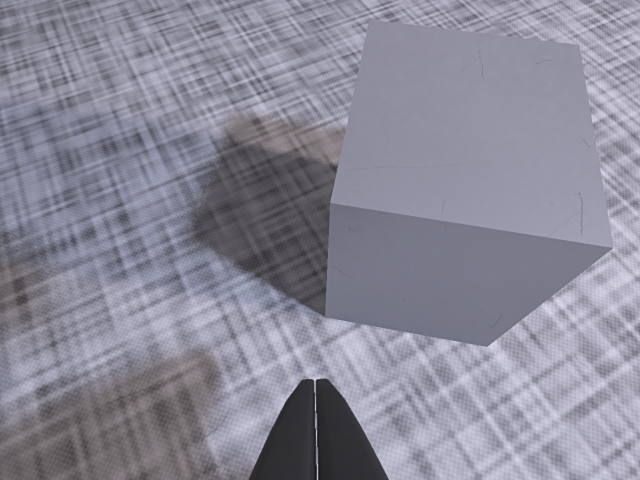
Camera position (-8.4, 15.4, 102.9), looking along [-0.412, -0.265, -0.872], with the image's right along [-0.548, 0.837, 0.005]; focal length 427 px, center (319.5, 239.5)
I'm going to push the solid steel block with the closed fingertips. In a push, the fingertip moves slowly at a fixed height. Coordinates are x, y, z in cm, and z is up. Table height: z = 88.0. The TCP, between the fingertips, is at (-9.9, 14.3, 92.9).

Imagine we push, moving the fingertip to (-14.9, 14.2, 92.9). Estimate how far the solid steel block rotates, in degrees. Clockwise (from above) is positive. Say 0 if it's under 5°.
0

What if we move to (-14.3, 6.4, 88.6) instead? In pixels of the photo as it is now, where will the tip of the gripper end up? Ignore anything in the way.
(211, 199)

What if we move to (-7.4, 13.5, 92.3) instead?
(222, 471)

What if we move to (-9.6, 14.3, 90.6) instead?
(308, 410)

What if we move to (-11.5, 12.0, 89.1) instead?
(285, 327)

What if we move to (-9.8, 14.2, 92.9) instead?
(308, 385)
